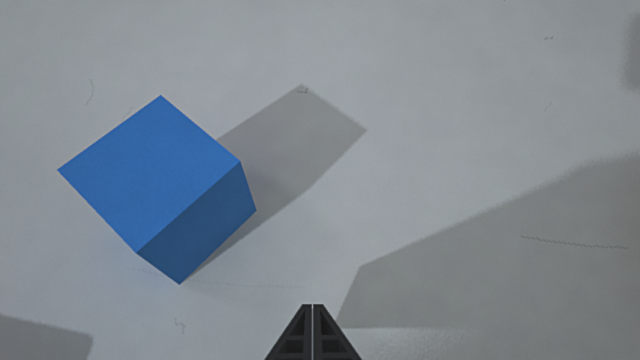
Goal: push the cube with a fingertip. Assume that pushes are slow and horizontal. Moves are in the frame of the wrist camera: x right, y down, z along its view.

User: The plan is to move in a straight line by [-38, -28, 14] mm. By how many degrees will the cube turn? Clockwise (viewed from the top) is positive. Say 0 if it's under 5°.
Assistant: 0

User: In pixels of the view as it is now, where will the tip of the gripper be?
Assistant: [194, 222]

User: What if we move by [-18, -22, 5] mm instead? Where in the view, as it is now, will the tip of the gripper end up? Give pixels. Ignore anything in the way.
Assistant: [251, 248]

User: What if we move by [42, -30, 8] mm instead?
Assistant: [449, 220]
